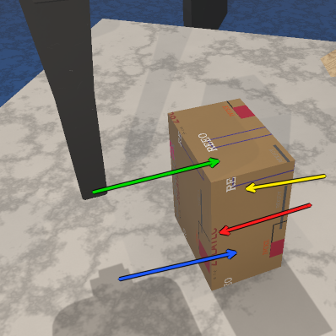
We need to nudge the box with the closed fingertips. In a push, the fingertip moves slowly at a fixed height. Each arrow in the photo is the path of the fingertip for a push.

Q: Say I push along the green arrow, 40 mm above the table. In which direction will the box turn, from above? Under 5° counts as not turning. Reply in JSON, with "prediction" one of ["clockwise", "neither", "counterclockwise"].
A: {"prediction": "clockwise"}

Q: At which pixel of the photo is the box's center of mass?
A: (226, 192)

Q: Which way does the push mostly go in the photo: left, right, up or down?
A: right

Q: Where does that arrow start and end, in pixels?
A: From (93, 192) to (217, 161)
